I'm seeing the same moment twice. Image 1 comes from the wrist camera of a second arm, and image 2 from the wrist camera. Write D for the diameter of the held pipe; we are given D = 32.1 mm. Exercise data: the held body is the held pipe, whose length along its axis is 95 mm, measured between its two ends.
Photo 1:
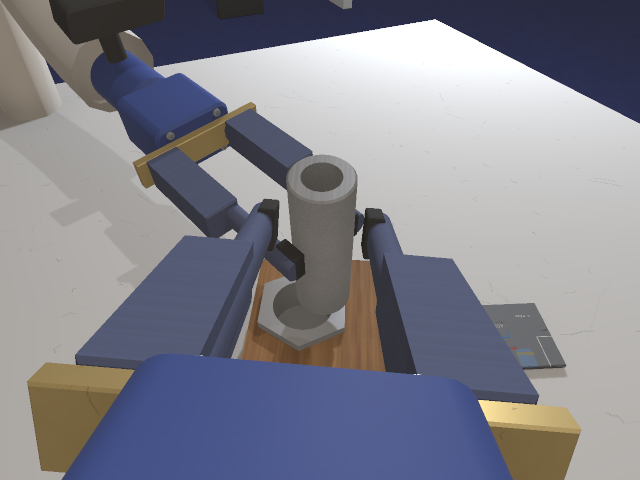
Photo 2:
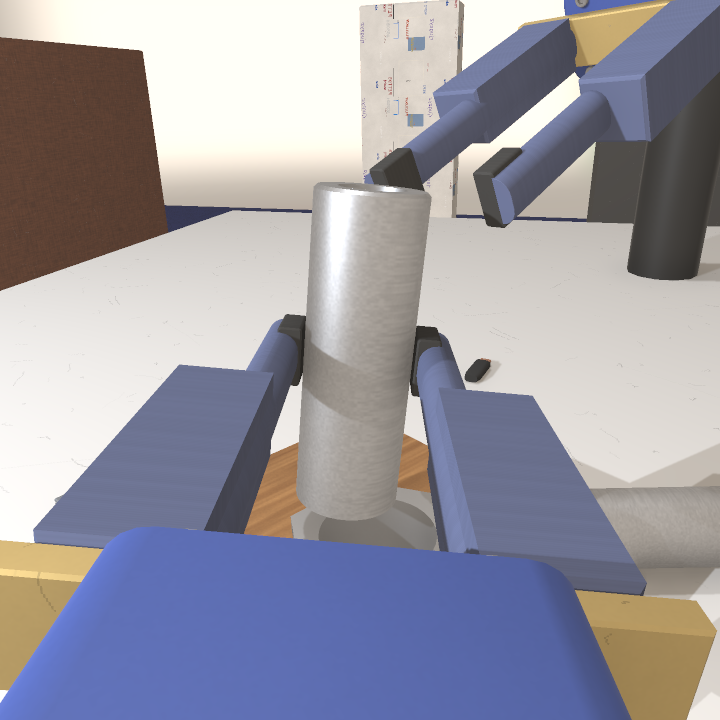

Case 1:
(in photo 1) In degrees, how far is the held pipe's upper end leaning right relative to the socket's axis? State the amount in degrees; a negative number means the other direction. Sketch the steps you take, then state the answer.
Tip at [323, 291]
50 mm back along its center line: [322, 239]
If it were straight, that would be at [325, 231]
The difference has a component of 3.1 px left
At about 1.9 px/mm, that's 3.1 / 1.9 = 1.6 mm
Its upper end leans asin(1.6 / 50) = 2° that way, so its tip points right
=> -2
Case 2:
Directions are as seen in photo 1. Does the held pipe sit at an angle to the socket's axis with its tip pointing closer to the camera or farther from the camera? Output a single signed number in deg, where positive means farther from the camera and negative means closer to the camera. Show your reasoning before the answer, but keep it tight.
If it were straight, the held pipe would be seen about 39° from end-on
It's seen about 33° from end-on
Its upper end leans 39 - 33 = 6° closer to the camera, so its tip points farther from the camera
=> +6
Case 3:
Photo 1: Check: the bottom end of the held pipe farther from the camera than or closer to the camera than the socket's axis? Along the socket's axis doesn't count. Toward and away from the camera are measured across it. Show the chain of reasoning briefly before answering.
Photo 1: tip at [323, 291], socket at [303, 304]
Photo 2: tip at [346, 491], socket at [377, 533]
Let g be the gap along the axis, d the offset away from photo 1's camera, and s the offset to the right in photo 1
s ≈ 12.1 mm
In photo 1 it looks 7.6 mm out along the axis: 0.61 g + 0.79 d - 0.03 s = 7.6
In photo 2 it looks 12.9 mm out along the axis: 0.78 g - 0.45 d + 0.43 s = 12.9
Solving: g = 10.8 mm, d = 1.7 mm
=> Farther
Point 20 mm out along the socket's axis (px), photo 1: [302, 283]
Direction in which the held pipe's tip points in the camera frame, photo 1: [0.01, 0.64, 0.77]
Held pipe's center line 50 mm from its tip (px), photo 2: [359, 343]
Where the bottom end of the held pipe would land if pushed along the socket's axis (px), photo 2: [347, 518]
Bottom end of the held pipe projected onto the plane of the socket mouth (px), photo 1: [322, 302]
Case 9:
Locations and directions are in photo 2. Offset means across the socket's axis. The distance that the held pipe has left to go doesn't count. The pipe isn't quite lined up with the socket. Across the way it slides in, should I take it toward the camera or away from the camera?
toward
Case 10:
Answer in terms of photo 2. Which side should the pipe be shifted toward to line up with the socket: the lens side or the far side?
the lens side
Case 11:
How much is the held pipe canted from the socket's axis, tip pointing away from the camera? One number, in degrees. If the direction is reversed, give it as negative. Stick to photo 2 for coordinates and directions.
-3
